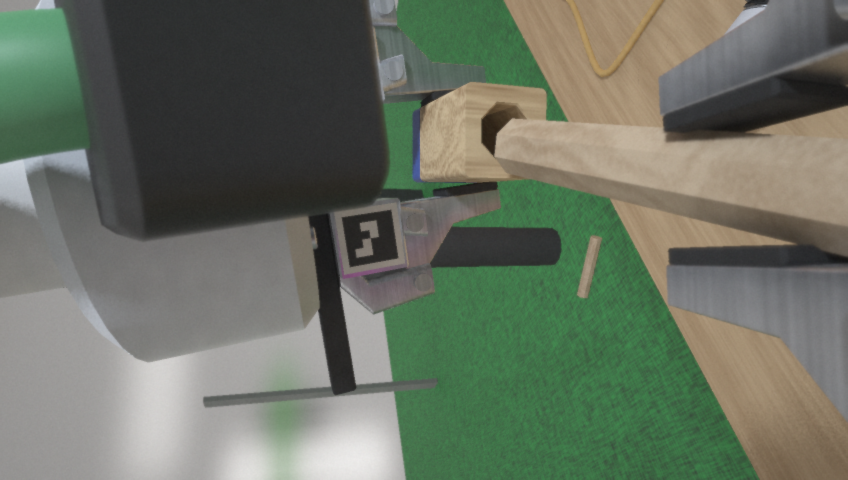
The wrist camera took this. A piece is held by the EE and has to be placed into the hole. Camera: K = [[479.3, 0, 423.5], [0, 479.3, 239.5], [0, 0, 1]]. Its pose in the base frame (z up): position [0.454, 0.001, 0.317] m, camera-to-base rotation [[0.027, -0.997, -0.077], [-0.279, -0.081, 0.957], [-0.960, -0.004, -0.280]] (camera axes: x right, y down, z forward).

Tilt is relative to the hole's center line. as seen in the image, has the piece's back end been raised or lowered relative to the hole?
it's been lowered.
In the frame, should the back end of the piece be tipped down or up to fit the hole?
up
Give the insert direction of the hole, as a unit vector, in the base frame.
[0.00, 1.00, 0.08]
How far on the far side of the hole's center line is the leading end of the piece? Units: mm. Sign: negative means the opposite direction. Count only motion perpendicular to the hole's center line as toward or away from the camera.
-1.1
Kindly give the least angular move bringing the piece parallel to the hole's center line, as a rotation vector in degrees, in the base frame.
[-3, -1, 10]
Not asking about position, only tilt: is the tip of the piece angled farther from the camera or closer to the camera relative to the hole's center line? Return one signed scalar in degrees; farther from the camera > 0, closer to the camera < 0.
-1
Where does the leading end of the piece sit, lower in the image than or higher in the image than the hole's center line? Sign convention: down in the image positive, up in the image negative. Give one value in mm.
3.5
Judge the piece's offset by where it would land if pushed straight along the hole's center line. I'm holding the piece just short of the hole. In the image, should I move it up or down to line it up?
up
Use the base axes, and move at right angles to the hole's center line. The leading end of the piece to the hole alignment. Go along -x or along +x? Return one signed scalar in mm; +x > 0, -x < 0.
3.6
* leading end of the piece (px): (517, 146)
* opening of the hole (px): (506, 132)
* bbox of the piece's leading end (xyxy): [494, 118, 540, 173]
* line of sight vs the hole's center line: 31°
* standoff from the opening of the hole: 4.9 mm
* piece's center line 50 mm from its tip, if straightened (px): (755, 101)
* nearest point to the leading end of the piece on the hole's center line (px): (519, 128)
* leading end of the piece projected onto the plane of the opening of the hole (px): (505, 148)
